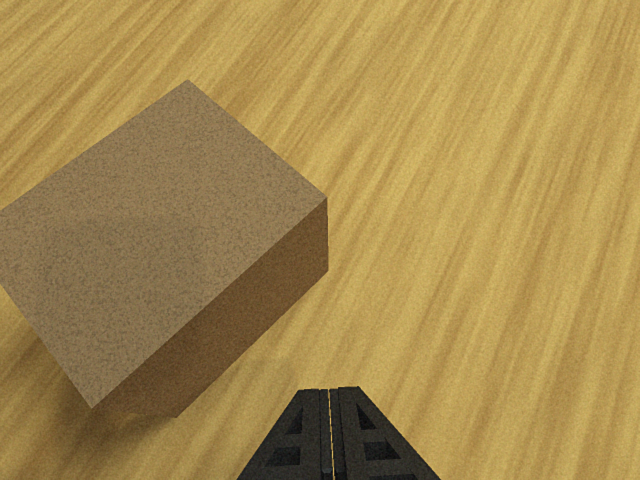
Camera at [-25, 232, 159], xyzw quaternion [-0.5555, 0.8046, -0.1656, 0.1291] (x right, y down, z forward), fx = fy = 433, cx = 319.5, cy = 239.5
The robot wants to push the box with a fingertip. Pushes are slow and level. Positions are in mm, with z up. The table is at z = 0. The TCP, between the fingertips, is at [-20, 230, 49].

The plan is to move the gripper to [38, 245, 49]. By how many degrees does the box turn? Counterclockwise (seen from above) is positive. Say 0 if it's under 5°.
15

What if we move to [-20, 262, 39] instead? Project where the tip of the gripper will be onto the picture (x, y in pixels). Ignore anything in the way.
[209, 461]

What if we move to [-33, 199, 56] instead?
[486, 414]
